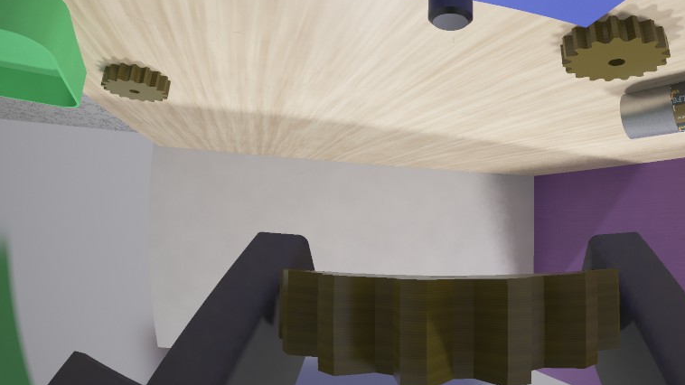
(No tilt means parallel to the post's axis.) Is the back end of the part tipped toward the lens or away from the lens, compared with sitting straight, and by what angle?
Toward the lens, 11°
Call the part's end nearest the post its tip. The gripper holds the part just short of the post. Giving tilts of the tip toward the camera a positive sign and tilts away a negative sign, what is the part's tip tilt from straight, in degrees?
-11°
